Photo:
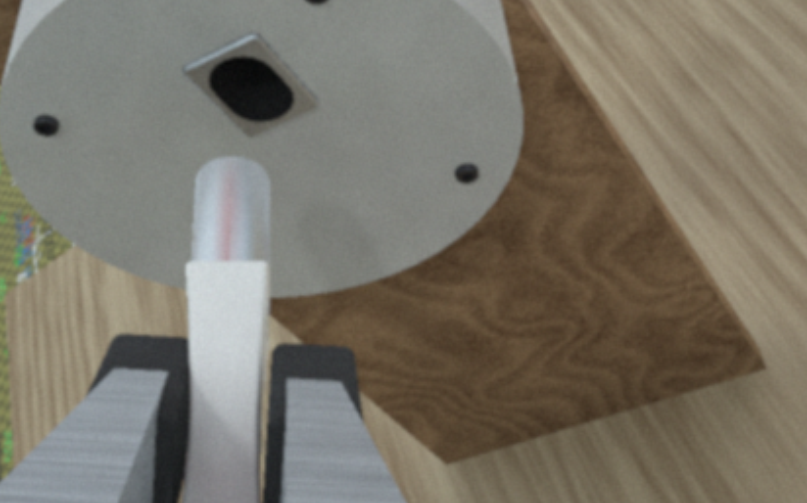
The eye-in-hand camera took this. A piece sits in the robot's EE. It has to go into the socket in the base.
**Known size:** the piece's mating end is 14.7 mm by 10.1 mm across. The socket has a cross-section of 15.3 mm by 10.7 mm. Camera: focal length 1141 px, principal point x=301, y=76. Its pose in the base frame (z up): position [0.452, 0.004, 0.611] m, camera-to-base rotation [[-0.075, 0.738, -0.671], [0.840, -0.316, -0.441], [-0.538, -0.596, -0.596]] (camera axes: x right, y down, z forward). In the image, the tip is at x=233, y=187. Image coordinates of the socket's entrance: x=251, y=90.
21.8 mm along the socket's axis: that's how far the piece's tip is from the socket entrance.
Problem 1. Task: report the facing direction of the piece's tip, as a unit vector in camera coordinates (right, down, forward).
[-0.02, -0.73, 0.68]

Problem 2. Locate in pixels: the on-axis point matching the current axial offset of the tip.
x=249, y=199

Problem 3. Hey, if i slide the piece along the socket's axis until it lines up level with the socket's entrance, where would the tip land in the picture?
x=237, y=78

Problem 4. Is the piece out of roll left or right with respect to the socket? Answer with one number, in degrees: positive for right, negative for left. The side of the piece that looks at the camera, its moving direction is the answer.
33

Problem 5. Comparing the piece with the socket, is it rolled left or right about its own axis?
Right

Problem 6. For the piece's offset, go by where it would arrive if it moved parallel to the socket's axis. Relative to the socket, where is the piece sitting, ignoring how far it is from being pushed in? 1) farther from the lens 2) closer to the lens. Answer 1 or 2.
2

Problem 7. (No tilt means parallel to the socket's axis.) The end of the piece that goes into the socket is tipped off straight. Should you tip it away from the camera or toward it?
away

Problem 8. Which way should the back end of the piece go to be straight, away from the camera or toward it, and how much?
Toward the camera, 3 degrees.

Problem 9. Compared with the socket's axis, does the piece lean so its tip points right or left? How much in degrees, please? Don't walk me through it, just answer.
0 degrees

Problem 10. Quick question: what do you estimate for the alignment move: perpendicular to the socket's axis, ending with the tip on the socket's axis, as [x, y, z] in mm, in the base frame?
[0.0, 0.5, -3.3]

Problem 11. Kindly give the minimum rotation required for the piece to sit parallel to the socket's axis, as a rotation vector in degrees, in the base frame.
[0, -2, 1]

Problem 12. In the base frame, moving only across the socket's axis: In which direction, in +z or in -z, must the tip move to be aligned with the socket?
-z

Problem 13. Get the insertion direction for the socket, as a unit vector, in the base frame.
[-0.99, -0.11, 0.00]

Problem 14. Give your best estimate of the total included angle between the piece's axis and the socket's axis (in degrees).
3
